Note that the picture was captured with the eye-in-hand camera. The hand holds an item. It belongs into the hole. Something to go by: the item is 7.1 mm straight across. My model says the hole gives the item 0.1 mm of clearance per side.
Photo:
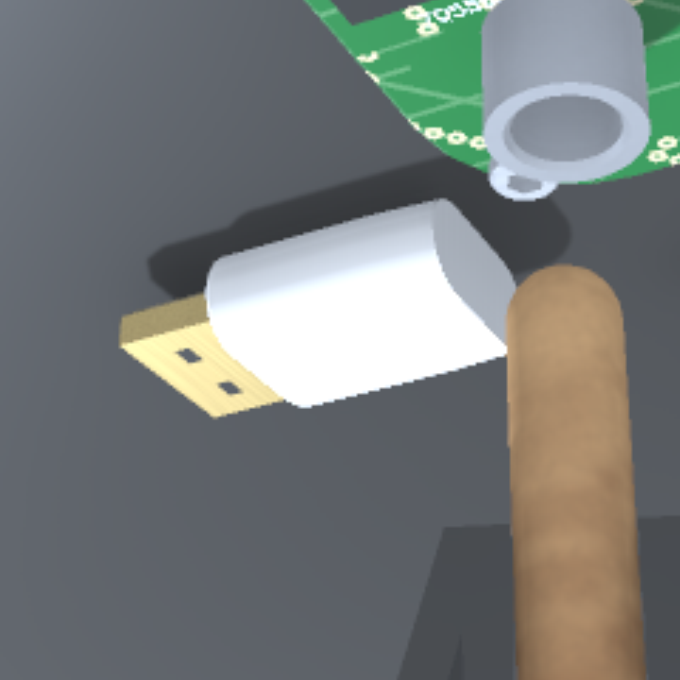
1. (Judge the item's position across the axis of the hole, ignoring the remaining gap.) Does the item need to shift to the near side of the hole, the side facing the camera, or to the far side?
far

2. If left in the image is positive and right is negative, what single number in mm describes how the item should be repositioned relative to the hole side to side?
-0.8 mm

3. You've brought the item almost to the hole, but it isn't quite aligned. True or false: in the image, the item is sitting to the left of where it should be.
True

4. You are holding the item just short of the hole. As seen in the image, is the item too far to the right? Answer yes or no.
No
